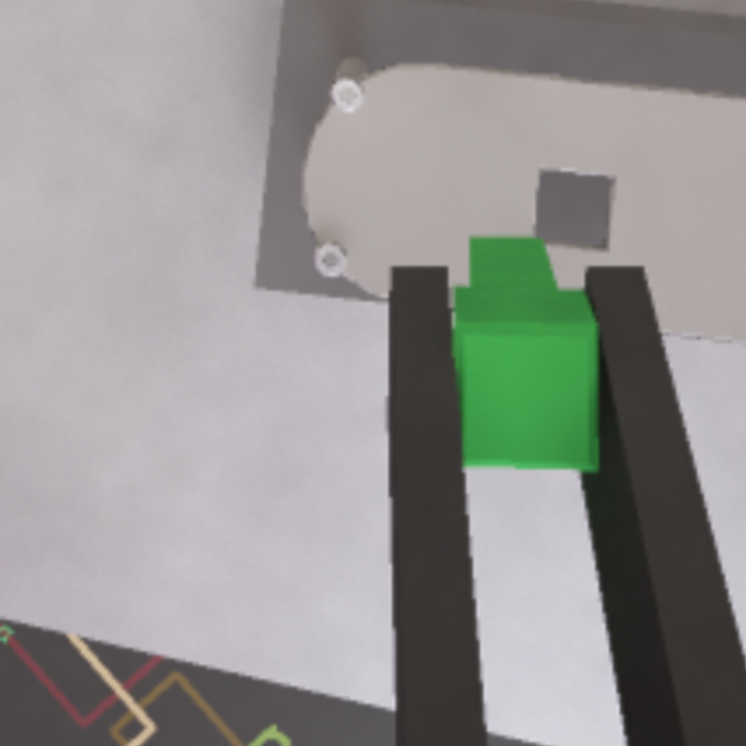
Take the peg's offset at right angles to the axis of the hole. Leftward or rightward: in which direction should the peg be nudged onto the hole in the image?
Rightward
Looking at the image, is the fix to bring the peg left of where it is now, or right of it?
The fix is to bring it right.
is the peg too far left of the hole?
yes
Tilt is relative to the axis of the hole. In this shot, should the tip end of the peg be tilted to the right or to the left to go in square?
It should be tilted to the left.
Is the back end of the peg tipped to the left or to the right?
left
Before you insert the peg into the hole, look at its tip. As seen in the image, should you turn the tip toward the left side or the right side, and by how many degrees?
The left side, 2.3 degrees
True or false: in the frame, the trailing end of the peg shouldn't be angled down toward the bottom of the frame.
False
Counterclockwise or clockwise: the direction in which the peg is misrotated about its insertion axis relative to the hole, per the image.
counterclockwise
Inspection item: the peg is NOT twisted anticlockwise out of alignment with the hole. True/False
False
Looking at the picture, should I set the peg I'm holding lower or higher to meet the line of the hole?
higher
